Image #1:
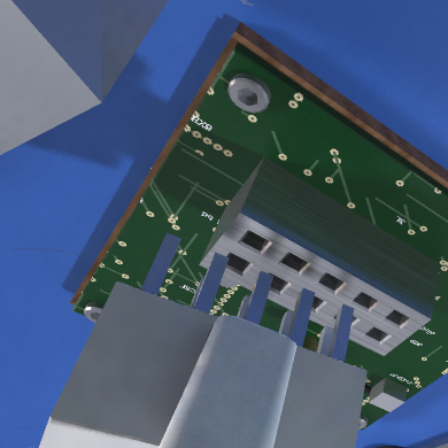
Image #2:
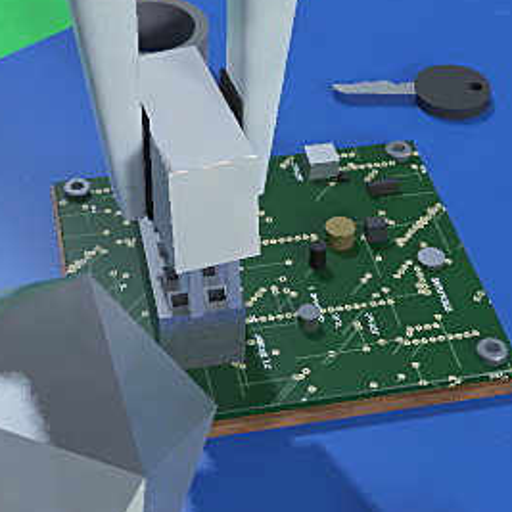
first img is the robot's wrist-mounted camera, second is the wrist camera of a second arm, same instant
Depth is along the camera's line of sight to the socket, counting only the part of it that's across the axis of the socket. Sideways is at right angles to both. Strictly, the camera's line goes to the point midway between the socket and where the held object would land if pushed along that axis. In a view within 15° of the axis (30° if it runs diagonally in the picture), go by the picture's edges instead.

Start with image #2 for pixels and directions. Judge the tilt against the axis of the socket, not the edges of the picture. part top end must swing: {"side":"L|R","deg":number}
{"side":"R","deg":2}
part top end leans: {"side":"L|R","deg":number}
{"side":"L","deg":2}
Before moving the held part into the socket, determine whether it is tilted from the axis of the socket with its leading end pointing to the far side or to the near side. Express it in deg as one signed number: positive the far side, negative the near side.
-2
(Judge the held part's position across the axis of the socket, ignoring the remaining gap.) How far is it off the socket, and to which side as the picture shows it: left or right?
1.6 mm to the right
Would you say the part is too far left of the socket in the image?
No
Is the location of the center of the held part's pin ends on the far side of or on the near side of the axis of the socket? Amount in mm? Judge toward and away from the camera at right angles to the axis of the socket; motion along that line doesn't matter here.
near side, 11.7 mm
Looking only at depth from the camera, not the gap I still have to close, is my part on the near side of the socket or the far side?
It's on the near side.
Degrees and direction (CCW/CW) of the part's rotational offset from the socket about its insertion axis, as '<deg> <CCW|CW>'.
6 CCW
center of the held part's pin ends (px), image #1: (257, 288)
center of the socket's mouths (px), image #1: (320, 293)
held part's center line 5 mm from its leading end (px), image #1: (251, 308)
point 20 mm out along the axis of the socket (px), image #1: (297, 372)
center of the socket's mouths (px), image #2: (186, 246)
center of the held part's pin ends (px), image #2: (193, 260)
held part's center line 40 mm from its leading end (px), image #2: (182, 105)
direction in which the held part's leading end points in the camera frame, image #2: [0.04, 0.78, 0.62]
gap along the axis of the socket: 6.5 mm
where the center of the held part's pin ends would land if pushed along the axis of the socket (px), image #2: (194, 282)
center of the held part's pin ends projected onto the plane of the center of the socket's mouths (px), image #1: (266, 264)
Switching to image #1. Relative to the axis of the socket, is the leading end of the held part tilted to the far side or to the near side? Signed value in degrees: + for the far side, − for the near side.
1
